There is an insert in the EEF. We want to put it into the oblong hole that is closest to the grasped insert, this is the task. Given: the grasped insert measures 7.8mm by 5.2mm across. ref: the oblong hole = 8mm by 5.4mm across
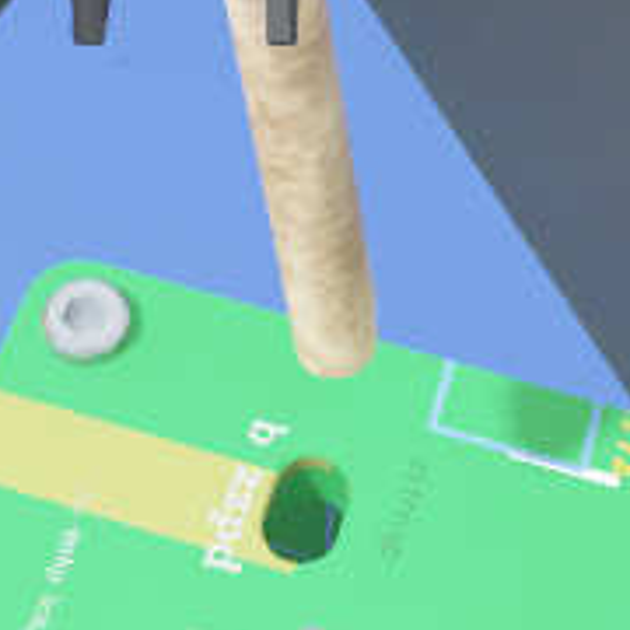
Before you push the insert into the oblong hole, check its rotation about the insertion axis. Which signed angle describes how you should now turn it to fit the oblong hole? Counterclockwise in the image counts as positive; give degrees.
-17.2°
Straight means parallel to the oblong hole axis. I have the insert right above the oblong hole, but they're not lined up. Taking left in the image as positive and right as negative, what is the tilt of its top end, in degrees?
6.5°
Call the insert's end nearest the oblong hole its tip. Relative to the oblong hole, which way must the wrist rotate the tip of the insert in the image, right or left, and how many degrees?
Left, 6.5 degrees
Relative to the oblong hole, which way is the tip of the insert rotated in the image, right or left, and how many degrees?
Right, 6.5 degrees
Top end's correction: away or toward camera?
toward
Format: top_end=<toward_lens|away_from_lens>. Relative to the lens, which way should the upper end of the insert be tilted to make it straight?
top_end=toward_lens
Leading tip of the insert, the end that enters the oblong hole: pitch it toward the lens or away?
Away
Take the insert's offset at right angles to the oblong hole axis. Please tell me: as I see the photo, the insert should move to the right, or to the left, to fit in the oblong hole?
To the left
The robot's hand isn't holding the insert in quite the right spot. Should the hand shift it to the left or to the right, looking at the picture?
It should shift it to the left.
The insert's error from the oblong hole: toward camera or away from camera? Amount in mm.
Toward camera, 0.6 mm.
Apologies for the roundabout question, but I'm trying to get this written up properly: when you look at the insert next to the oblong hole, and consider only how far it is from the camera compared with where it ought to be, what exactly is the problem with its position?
It's too close to the camera
